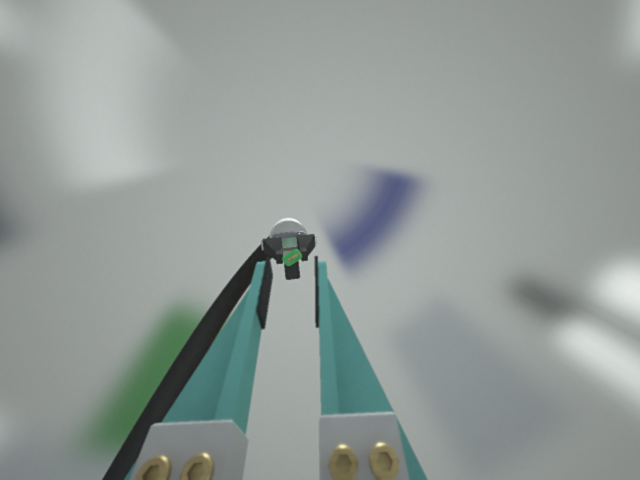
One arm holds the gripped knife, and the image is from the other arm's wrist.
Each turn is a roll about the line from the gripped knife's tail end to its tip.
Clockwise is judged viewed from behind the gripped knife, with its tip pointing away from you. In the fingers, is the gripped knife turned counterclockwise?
no
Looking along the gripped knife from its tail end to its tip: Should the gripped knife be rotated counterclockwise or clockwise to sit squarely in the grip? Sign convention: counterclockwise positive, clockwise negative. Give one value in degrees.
26
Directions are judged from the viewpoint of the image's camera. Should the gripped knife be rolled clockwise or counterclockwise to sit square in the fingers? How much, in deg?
clockwise, 26°
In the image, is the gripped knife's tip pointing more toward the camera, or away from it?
toward
